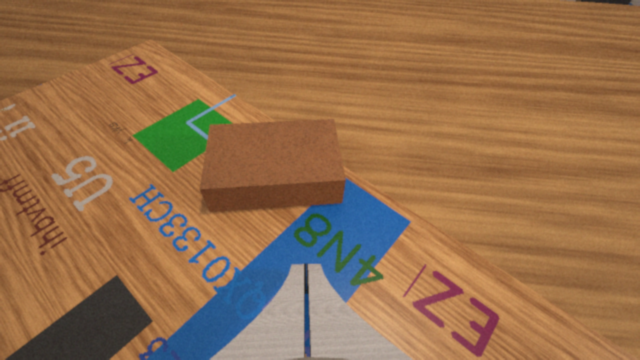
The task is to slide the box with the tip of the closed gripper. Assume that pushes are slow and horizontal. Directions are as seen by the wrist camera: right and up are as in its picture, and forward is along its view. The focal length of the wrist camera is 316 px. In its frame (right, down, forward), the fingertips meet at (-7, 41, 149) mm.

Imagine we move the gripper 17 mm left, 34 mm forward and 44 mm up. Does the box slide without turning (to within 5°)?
Yes

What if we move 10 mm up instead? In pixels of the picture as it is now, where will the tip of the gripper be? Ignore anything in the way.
(306, 246)

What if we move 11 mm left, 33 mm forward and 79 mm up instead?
(288, 114)
